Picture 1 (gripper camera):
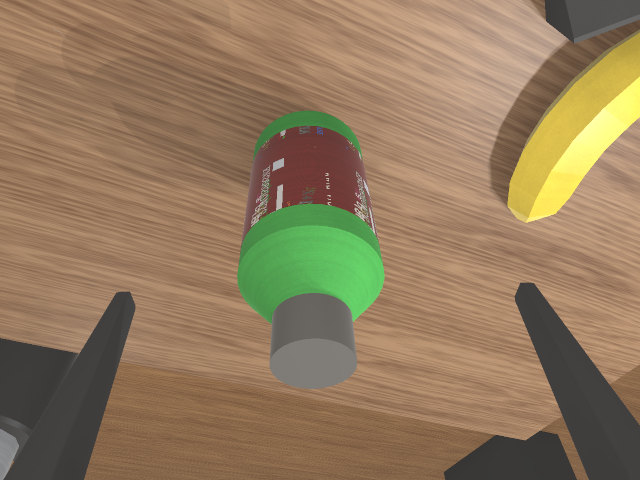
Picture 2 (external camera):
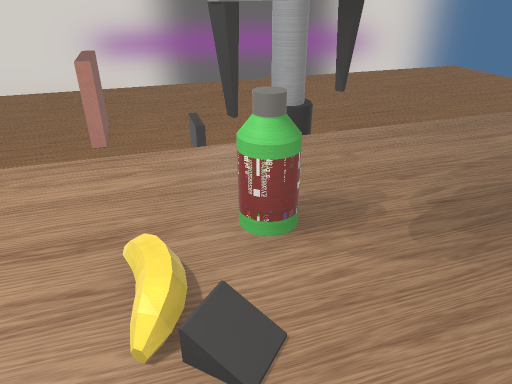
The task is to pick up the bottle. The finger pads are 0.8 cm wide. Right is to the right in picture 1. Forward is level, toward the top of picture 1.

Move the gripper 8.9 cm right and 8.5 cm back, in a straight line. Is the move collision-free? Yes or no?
No

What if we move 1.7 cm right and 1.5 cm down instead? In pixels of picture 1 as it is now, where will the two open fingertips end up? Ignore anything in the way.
(203, 260) and (555, 252)

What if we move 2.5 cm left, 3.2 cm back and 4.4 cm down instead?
(119, 270) and (394, 264)

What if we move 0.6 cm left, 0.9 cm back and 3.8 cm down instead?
(151, 235) and (457, 229)

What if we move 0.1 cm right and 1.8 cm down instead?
(150, 253) and (498, 246)
